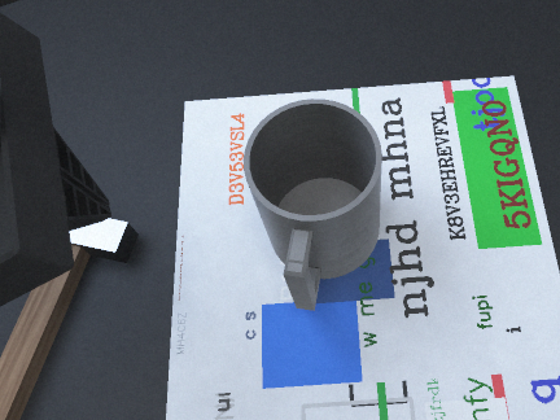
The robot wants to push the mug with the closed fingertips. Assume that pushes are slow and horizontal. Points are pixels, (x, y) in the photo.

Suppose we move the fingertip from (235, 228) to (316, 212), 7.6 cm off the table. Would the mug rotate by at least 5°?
Yes
